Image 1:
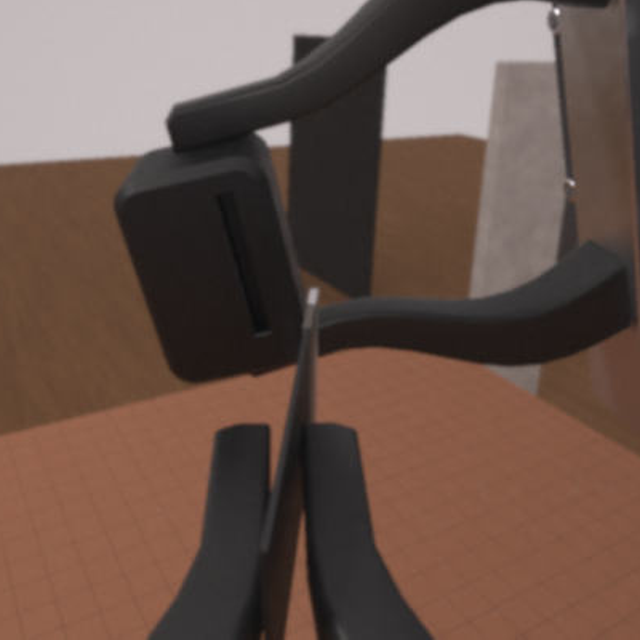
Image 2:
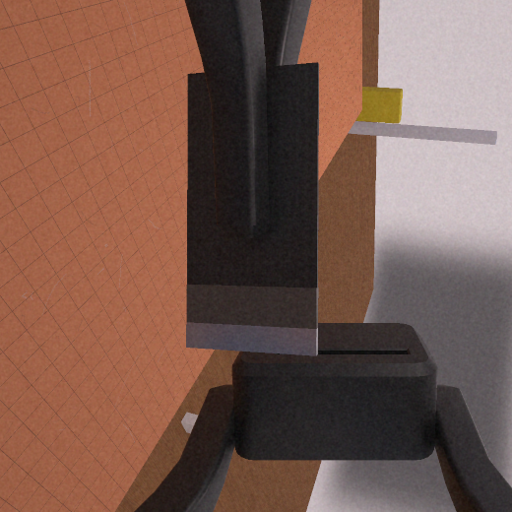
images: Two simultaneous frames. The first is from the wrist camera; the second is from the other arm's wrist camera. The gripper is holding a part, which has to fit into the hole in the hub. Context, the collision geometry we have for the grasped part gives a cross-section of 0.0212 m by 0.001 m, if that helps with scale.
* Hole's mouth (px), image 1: (243, 267)
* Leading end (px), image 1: (314, 353)
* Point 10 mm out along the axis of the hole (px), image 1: (240, 301)
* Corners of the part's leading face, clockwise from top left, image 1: (310, 288), (318, 289), (317, 414), (310, 413)
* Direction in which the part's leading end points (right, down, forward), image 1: [0.15, -0.38, 0.91]
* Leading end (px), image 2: (250, 350)
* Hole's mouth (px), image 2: (342, 351)
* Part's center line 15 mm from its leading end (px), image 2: (250, 253)
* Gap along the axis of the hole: 3.0 mm
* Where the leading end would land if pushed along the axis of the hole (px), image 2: (250, 369)
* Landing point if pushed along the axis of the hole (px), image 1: (313, 342)

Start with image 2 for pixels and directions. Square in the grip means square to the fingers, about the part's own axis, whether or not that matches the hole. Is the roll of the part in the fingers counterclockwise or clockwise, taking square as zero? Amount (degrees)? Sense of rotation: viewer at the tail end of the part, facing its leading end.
Counterclockwise, 0.1 deg

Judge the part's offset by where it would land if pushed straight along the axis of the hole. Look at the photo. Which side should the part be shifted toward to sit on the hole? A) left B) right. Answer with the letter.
B

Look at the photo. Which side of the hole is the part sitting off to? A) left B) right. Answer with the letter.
A

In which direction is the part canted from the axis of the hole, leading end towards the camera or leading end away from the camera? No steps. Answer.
Towards

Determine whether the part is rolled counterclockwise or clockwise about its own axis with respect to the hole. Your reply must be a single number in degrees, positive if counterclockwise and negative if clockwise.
-12.4

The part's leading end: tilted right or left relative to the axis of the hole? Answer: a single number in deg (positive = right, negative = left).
-1.1

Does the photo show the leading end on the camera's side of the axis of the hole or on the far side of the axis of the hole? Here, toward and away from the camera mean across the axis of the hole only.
Camera's side

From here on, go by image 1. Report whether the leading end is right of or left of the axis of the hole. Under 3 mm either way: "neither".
Right

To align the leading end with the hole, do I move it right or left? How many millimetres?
Left, 10.0 mm
